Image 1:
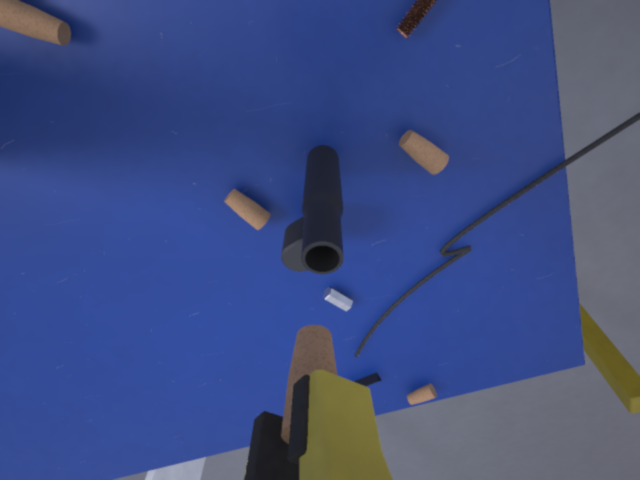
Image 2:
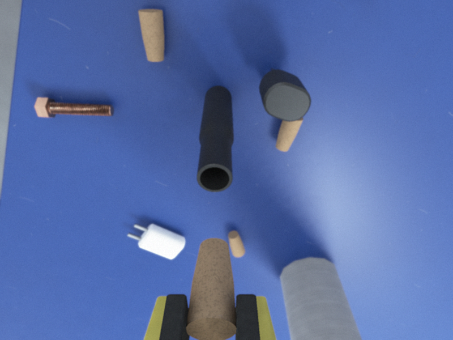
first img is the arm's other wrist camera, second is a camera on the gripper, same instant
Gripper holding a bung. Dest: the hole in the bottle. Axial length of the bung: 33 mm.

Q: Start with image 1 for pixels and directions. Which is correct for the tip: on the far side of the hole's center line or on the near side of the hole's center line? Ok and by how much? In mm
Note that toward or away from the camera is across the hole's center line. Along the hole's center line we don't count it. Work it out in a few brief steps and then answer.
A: Image 1: tip at (314, 336), hole at (322, 259)
Image 2: tip at (214, 247), hole at (214, 179)
Let g be the gap along the axis, d the offset away from image 1's camera, and s the offset to the right in image 1
s ≈ -2.7 mm
In image 1 it looks 27.0 mm out along the axis: 0.64 g + 0.77 d + 0.01 s = 27.0
In image 2 it looks 28.6 mm out along the axis: 0.62 g - 0.46 d - 0.63 s = 28.6
Solving: g = 42.9 mm, d = -0.6 mm
Answer: near side, 0.6 mm
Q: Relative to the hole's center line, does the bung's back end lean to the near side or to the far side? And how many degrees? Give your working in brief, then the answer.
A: Tip at (314, 336)
10 mm back along its center line: (313, 361)
If it were straight, that would be at (313, 361)
The difference has a component of 0.0 px to the far side
At about 1.81 px/mm, that's 0.0 / 1.81 = 0.0 mm
Its back end leans asin(0.0 / 10) = 0° that way
Answer: 0°
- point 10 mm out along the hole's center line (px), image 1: (322, 274)
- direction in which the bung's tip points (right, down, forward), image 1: [0.00, -0.59, 0.81]
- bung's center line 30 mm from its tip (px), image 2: (211, 321)
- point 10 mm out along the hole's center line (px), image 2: (214, 191)
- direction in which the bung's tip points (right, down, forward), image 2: [0.00, -0.59, 0.81]
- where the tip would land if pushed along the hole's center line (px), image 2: (216, 182)
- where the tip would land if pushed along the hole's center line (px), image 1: (316, 258)
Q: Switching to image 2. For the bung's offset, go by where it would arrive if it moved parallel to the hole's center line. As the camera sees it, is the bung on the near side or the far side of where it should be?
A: the far side
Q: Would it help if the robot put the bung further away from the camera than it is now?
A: No
